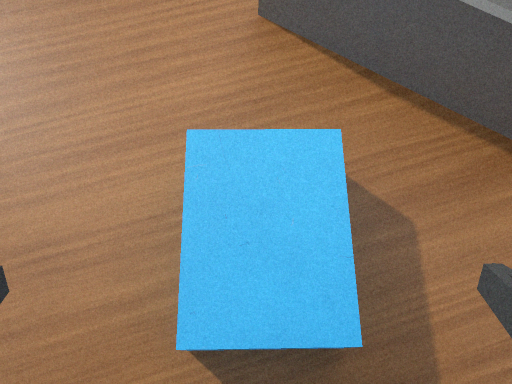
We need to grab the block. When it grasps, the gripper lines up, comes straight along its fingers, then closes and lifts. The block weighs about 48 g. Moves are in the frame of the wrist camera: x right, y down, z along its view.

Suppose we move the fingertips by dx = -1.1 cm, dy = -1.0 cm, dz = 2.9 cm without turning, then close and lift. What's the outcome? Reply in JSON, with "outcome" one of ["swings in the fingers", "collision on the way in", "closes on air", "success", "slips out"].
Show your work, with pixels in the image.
Open fingertips: (28, 224) and (390, 223)
Their height above the table: 0.8 cm
Way in: clear.
The fingers overlap it by 2.2 cm from their tips.
Width at the pads: 4.2 cm
Once gripped, the pads press on it head-on.
Weight: about 48 g
Center of mass: (264, 239)
The pads can hold that.
Answer: {"outcome": "success"}
